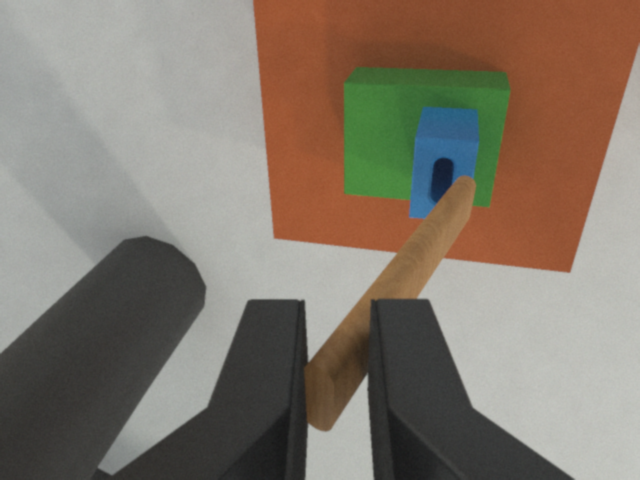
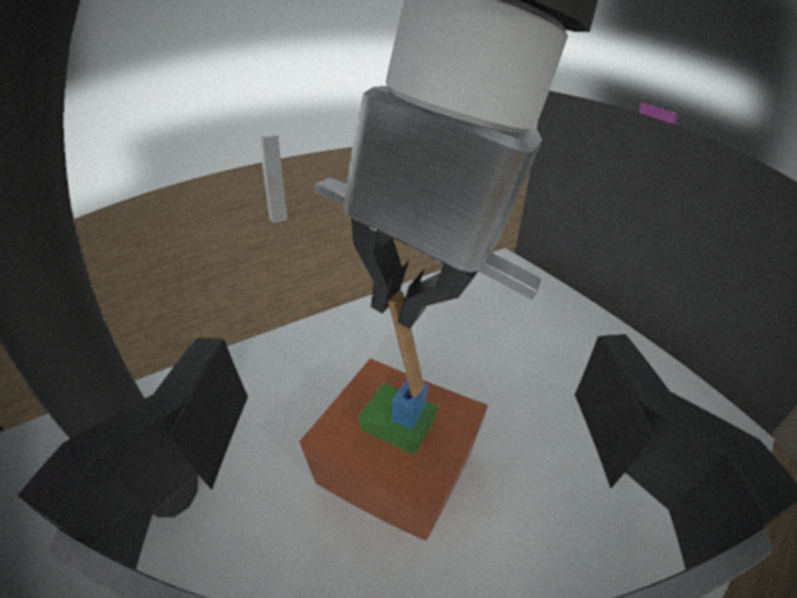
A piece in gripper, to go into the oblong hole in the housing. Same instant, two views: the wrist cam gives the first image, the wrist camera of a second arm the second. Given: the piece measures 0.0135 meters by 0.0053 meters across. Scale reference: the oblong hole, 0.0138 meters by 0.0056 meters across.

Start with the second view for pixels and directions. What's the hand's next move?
Tilt the piece's back end 14° right and 7° towards the camera, pivoting on its tip. Roll it 2° counterclockwise, as seen from its back end. Shift the piece 4.8 mm left and 3.3 mm away from the camera. Then slide it straight in.
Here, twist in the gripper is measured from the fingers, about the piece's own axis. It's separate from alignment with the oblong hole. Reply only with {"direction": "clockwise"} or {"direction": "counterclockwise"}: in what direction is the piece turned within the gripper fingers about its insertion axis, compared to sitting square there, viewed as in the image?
{"direction": "clockwise"}
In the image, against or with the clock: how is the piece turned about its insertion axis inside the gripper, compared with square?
with the clock
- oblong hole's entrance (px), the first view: x=441, y=182
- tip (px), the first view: x=462, y=199
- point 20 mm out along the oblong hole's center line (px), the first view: x=438, y=217
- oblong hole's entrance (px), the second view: x=410, y=392
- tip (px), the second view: x=417, y=390
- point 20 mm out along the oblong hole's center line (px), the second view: x=412, y=373
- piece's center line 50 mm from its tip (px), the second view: x=404, y=331
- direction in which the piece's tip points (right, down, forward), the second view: [0.20, 0.87, 0.45]
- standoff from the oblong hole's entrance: 7.1 mm
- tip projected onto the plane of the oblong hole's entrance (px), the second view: x=417, y=396
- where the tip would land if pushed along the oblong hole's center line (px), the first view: x=462, y=187
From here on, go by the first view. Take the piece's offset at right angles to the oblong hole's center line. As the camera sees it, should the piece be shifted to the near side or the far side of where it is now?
the near side
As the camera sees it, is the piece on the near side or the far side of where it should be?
the far side
